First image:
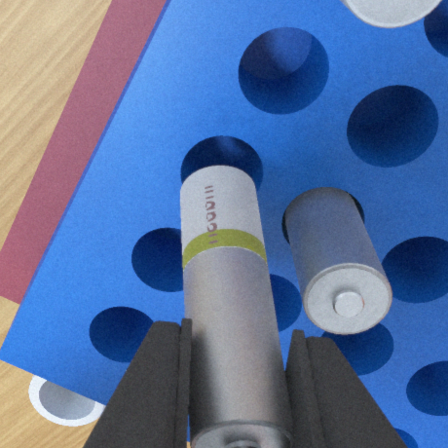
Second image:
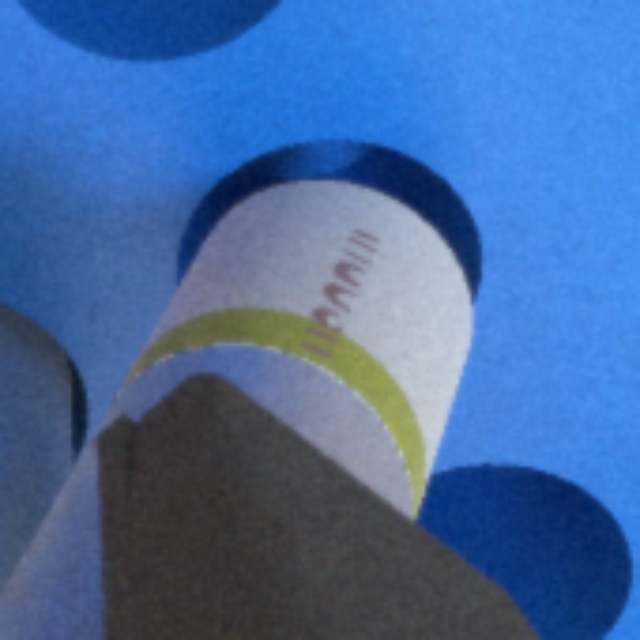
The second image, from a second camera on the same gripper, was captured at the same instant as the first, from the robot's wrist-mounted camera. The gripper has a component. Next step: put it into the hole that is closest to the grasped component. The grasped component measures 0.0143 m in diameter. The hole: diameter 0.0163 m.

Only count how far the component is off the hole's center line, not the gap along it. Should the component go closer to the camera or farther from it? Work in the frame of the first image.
Closer
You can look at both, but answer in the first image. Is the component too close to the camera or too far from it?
Too far
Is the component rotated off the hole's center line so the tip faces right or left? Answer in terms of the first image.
Left
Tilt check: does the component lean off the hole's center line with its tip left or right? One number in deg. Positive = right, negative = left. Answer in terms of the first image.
-3
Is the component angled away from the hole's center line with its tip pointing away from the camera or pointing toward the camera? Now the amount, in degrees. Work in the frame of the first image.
Toward, 18°
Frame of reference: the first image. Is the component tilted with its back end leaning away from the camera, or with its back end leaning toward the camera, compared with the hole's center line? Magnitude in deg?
Away, 18°
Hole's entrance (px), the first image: (221, 174)
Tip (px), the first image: (217, 192)
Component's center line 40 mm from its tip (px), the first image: (236, 380)
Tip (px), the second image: (331, 305)
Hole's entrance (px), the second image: (327, 269)
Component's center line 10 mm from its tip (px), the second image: (293, 390)
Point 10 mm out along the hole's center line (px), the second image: (349, 376)
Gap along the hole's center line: 5.6 mm
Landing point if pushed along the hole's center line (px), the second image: (319, 247)
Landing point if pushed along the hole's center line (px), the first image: (217, 179)
